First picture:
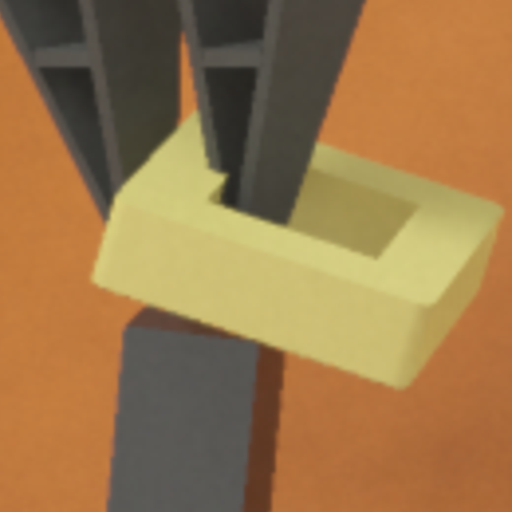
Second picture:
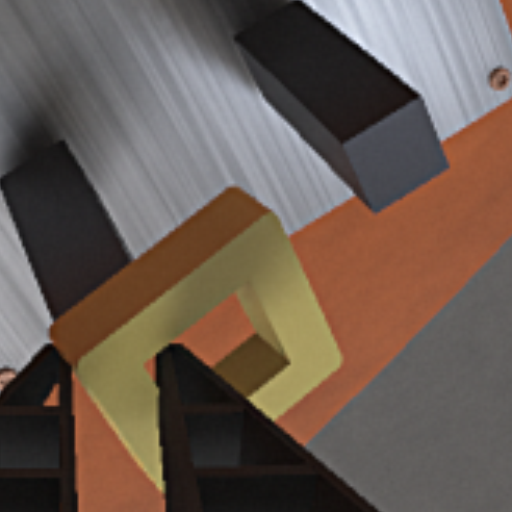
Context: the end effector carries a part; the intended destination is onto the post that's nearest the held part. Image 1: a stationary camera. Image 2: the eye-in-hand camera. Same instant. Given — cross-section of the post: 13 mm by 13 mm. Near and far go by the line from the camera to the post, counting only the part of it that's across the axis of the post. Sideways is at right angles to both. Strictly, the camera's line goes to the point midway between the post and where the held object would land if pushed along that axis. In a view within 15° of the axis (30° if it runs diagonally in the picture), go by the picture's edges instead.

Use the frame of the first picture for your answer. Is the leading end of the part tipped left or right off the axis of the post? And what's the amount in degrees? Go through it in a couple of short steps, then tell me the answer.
Leading end at (289, 286)
10 mm back along its center line: (317, 191)
If it were straight, that would be at (298, 184)
The difference has a component of 19.2 px right
At about 10.7 px/mm, that's 19.2 / 10.7 = 1.8 mm
Its back end leans asin(1.8 / 10) = 10° that way, so its leading end points left
So: left, 10°
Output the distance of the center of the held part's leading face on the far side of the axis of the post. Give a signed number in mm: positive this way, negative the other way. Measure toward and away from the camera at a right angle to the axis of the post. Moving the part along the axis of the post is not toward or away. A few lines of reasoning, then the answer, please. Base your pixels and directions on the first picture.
The first picture: leading end at (289, 286), post at (207, 318)
The second picture: leading end at (186, 331), post at (115, 327)
Let g be the gap along the axis, d the offset away from the first picture's camera, and s the offset to the right in the first picture
s ≈ 7.3 mm
In the first picture it looks 3.6 mm out along the axis: 0.97 g + 0.25 d = 3.6
In the second picture it looks 4.5 mm out along the axis: 0.59 g - 0.77 d - 0.26 s = 4.5
Solving: g = 4.9 mm, d = -4.6 mm
So: -4.6
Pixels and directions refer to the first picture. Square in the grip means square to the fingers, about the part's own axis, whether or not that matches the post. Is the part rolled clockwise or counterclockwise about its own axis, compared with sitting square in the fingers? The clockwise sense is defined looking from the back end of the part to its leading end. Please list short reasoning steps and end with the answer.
Across its leading end, its midline runs from (133, 233) to (444, 338)
Square in the fingers, that would run from (174, 216) to (406, 357)
So it's rolled about 29° counterclockwise
So: counterclockwise
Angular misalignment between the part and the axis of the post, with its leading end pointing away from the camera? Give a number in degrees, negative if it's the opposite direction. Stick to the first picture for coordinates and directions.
8
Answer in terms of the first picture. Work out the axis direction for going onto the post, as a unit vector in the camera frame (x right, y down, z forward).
[-0.12, 0.98, 0.13]
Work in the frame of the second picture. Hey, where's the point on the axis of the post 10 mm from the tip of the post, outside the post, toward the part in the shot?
(134, 368)
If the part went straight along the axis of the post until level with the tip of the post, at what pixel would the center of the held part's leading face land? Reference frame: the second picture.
(175, 312)
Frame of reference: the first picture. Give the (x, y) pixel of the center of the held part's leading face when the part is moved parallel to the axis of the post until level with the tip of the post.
(284, 336)
